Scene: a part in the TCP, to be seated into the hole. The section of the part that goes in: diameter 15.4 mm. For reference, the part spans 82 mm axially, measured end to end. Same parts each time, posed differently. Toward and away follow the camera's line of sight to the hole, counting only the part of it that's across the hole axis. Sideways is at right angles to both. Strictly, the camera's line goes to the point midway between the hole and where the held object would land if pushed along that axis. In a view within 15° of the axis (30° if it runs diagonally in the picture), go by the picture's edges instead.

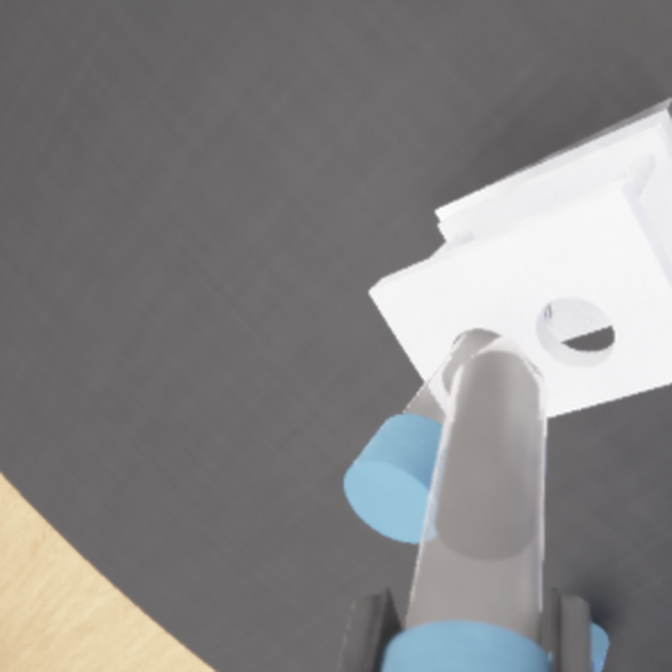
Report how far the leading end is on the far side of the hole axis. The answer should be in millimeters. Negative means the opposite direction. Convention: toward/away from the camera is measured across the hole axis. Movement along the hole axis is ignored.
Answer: -3

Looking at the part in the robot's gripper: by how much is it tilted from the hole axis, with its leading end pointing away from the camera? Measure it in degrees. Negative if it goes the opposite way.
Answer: 8

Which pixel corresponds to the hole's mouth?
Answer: (574, 333)

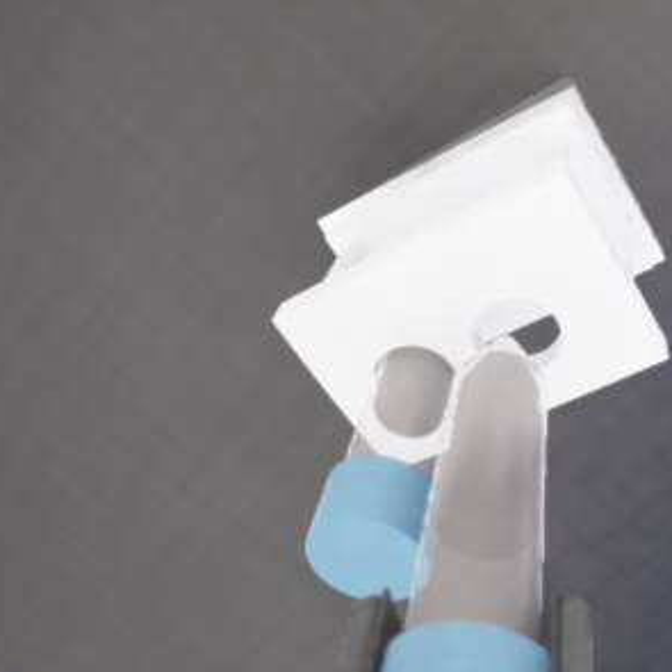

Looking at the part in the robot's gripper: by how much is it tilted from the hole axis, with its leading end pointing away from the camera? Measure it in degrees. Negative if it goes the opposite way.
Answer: 1

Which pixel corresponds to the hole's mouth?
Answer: (516, 337)

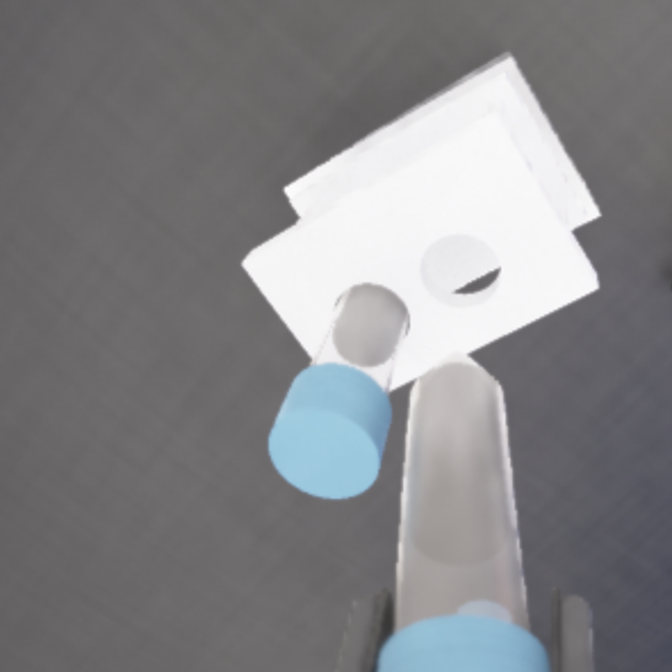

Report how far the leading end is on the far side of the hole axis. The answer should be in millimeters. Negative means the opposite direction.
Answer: 6

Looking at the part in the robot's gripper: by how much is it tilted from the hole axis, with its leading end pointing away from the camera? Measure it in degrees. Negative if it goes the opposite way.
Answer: 3

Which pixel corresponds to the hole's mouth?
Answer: (460, 271)

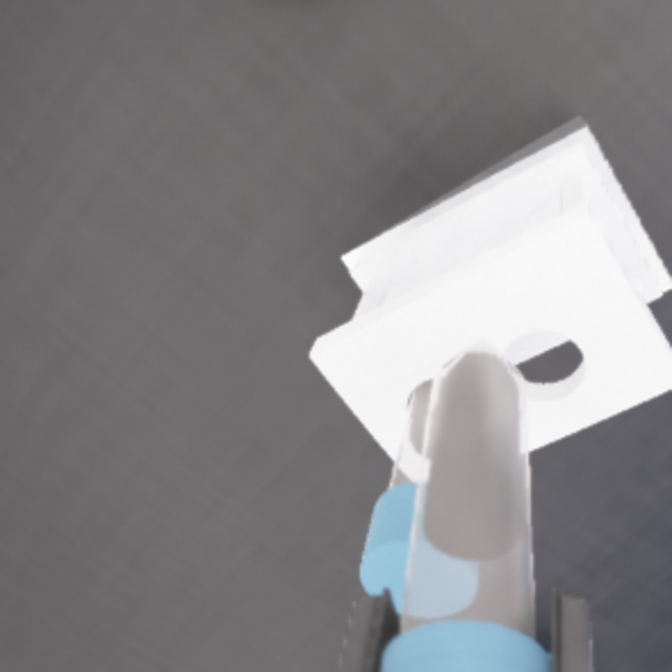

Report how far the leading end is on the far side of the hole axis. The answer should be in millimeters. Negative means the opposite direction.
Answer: -9

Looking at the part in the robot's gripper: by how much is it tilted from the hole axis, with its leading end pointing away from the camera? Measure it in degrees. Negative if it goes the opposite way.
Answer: 0

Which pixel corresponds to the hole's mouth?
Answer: (543, 367)

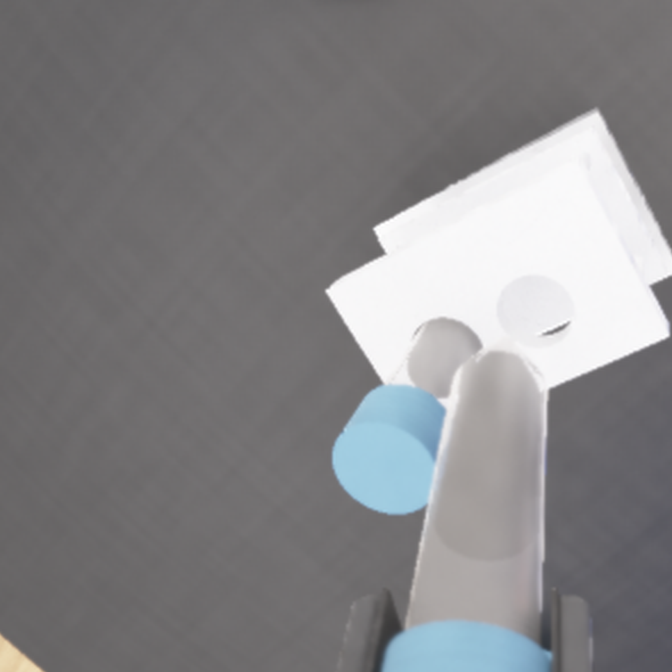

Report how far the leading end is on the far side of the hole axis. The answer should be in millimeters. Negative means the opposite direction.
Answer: -3

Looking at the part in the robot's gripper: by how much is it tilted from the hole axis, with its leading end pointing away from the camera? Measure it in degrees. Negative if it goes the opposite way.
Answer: -4

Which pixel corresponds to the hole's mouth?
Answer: (535, 312)
